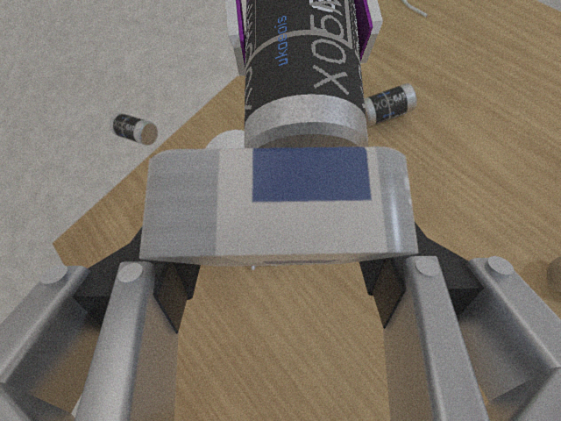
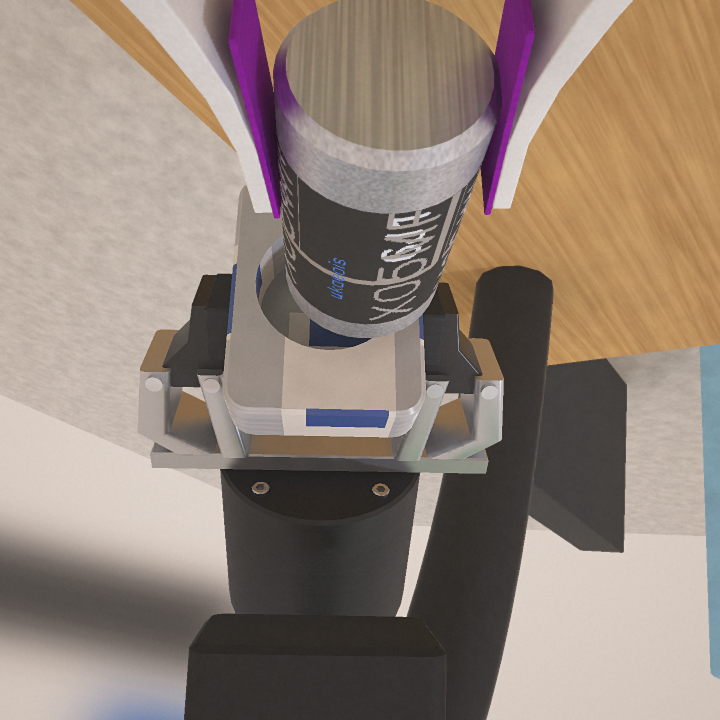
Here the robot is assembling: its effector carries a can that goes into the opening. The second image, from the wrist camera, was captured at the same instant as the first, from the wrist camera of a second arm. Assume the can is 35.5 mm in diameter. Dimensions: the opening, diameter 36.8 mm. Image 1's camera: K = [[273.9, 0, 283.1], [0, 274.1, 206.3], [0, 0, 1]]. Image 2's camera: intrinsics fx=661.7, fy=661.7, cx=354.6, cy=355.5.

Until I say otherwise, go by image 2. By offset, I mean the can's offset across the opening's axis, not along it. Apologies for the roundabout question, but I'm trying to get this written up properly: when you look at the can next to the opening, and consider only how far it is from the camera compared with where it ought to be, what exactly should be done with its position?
Move it farther from the camera
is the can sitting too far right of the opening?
yes
